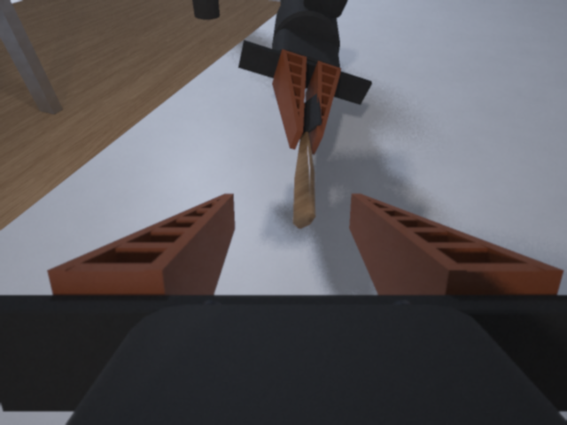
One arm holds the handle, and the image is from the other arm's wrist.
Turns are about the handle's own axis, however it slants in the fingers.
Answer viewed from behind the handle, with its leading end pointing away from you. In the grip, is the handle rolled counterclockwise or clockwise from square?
Counterclockwise
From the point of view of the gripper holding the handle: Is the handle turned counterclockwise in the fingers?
Yes
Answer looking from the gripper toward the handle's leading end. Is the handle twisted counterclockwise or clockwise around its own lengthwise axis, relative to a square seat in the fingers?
Counterclockwise
